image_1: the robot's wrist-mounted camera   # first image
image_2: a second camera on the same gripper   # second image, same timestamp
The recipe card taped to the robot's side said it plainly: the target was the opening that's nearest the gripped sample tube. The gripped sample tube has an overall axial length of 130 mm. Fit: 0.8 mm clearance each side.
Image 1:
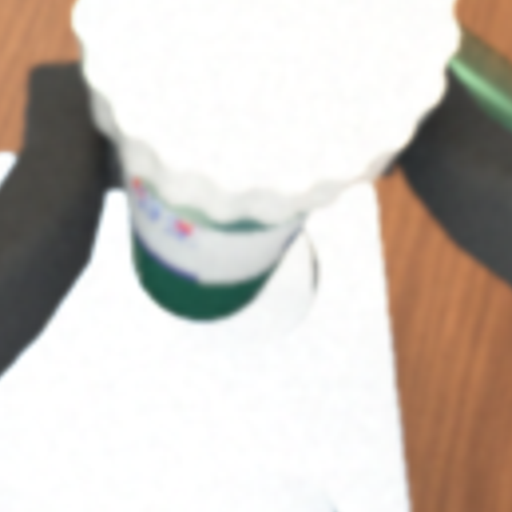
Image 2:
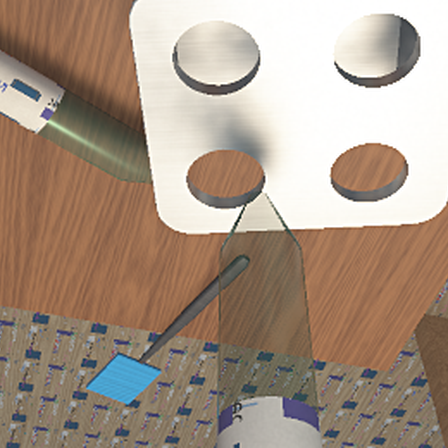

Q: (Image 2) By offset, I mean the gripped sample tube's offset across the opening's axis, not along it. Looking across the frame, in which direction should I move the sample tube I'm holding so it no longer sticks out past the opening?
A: To the left.

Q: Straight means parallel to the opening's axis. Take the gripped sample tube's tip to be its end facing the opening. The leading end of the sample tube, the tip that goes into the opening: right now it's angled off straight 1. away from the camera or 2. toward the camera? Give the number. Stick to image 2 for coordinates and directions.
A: 2
